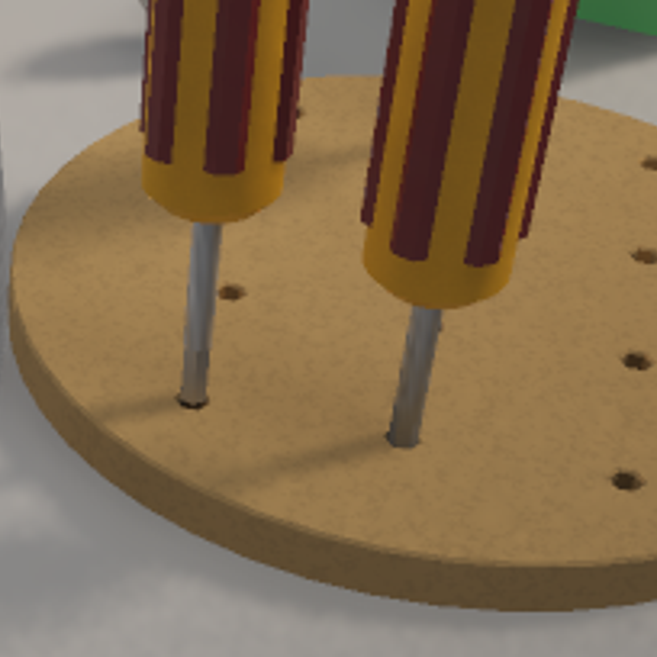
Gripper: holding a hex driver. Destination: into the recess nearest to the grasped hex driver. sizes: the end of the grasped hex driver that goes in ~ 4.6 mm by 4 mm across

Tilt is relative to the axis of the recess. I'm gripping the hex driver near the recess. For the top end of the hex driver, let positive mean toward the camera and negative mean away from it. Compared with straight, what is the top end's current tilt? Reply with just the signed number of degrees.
-6

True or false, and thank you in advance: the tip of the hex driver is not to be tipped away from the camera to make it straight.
False
